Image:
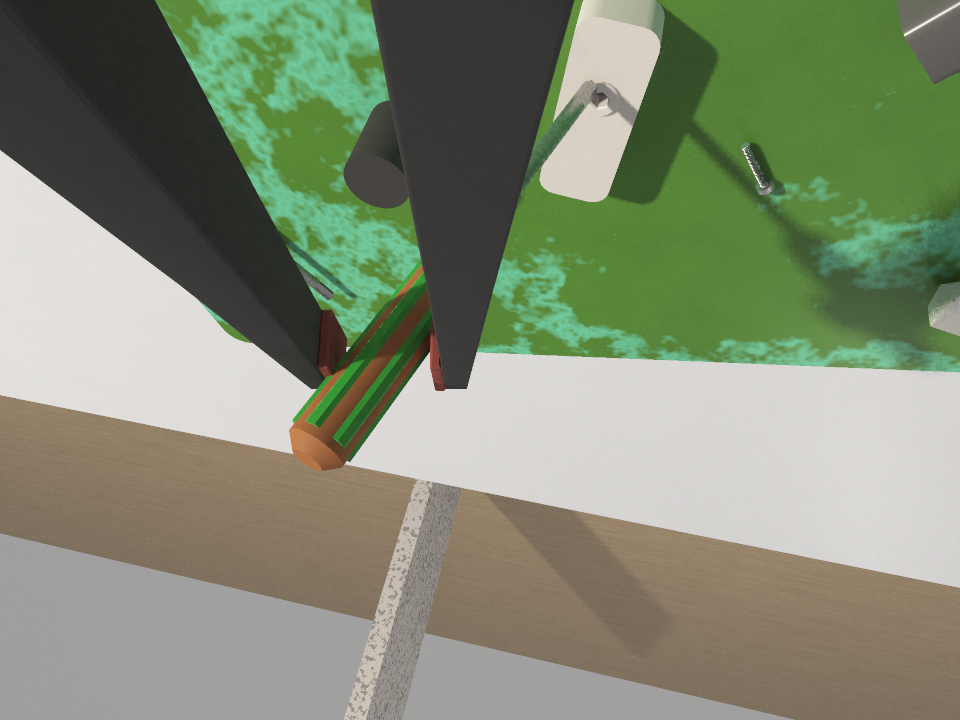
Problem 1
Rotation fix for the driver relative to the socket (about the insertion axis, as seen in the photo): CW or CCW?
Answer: CW
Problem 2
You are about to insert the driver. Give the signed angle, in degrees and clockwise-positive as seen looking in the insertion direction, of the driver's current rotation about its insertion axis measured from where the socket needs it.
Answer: -6.4°
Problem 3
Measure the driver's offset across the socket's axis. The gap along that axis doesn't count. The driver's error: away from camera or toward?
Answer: Toward the camera.
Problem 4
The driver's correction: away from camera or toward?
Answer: Away from the camera.
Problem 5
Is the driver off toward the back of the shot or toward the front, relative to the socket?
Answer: Toward the front
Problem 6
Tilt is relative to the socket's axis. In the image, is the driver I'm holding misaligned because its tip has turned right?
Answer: Yes
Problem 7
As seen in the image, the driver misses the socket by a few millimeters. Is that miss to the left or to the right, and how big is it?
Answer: To the left, 3 mm
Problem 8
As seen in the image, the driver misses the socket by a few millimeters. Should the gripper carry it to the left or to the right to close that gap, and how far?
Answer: To the right, 3 mm
